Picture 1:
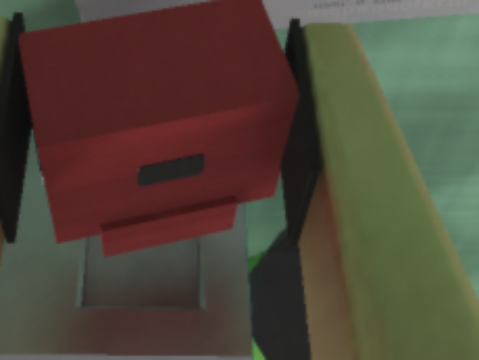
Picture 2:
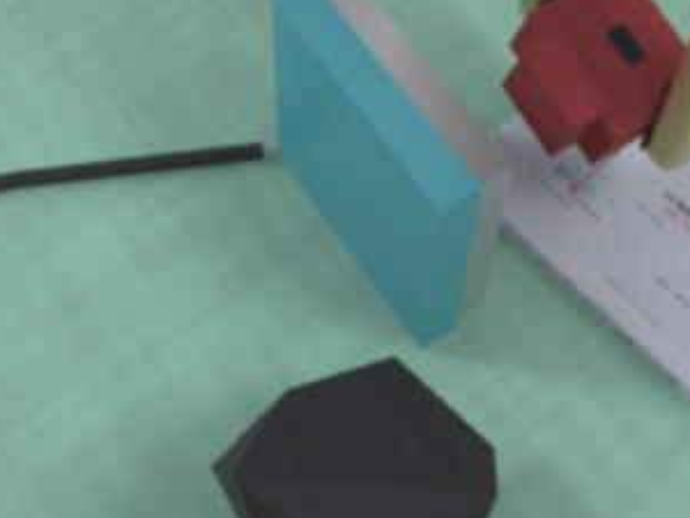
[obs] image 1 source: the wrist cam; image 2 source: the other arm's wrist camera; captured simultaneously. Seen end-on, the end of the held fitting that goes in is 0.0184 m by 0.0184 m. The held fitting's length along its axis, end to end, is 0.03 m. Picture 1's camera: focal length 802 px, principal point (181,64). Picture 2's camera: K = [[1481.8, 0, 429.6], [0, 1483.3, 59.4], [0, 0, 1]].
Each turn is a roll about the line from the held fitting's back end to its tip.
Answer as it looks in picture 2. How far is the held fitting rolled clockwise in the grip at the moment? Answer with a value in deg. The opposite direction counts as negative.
14
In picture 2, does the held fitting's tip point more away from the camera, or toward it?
Toward
